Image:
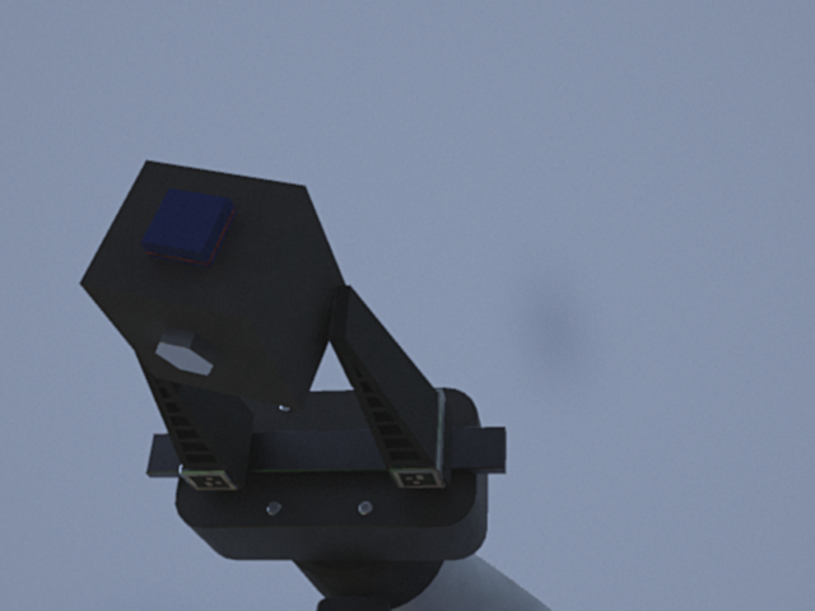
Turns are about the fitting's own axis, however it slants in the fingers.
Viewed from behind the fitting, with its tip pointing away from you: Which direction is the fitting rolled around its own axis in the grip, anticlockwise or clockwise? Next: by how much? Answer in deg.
15 degrees anticlockwise
